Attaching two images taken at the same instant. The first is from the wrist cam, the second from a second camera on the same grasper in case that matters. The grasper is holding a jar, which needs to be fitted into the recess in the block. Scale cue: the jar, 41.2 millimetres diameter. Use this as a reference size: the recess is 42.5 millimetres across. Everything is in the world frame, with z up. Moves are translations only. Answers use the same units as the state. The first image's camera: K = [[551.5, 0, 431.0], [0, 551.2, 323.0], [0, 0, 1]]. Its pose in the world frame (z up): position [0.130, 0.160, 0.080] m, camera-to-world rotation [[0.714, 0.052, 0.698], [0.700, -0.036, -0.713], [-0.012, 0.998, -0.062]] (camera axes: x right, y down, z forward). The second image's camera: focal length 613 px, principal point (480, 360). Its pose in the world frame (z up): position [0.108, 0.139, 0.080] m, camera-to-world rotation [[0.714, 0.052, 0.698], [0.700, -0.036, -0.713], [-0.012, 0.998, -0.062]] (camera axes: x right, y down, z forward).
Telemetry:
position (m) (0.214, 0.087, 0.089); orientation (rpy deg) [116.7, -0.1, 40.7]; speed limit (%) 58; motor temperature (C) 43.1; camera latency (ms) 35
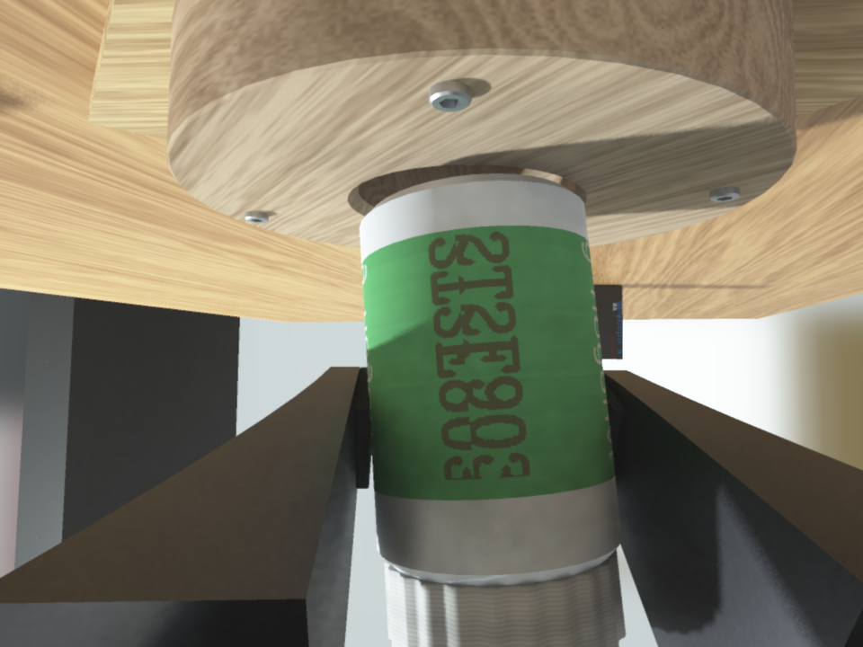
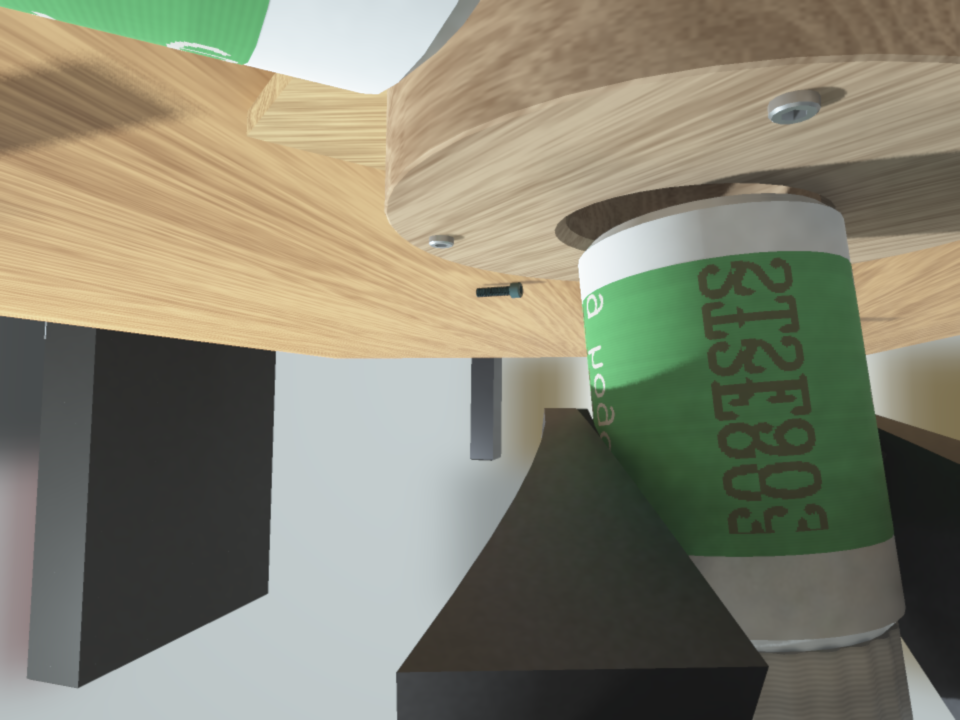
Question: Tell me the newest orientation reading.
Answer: [116.7, -0.1, 40.7]

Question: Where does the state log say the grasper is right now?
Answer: (0.214, 0.087, 0.089)

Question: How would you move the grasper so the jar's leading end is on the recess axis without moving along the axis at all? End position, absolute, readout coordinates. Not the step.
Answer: (0.218, 0.082, 0.089)

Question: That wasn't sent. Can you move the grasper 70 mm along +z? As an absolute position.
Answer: (0.214, 0.087, 0.159)
